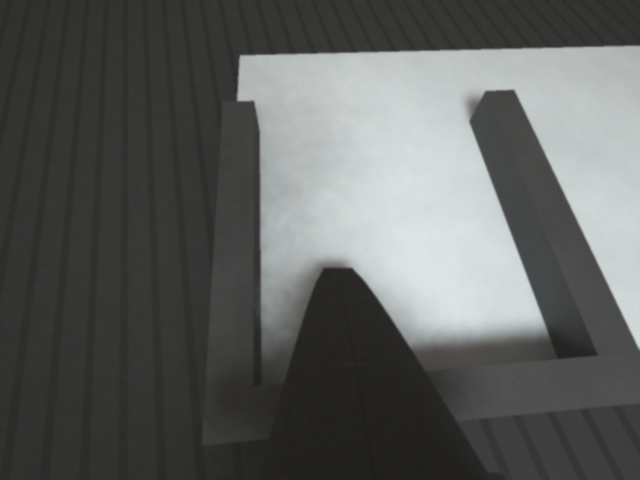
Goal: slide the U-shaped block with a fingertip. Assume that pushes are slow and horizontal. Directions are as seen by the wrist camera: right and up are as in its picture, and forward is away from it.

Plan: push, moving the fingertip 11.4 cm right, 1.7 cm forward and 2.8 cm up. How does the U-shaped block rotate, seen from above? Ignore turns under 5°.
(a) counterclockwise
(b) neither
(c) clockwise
b
